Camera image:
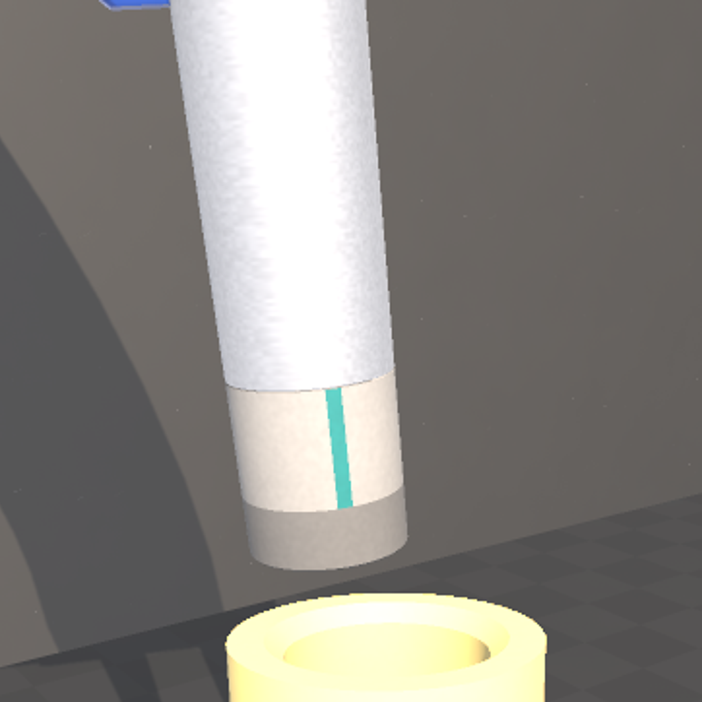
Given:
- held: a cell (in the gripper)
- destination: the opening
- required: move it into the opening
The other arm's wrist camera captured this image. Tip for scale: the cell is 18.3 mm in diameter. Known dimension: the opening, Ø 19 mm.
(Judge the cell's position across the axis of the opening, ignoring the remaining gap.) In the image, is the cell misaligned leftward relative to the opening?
Yes

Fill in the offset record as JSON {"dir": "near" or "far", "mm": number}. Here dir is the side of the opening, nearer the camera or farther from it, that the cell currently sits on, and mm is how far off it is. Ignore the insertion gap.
{"dir": "far", "mm": 31}

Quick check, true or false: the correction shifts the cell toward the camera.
True

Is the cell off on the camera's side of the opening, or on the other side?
the other side

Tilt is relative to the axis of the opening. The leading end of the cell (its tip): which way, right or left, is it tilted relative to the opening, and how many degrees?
Right, 4°

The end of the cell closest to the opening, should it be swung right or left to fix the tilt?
It should be swung left.

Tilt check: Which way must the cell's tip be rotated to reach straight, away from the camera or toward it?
The tip must be rotated 6° toward the camera.

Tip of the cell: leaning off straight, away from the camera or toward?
Away

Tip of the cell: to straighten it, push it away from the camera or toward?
Toward
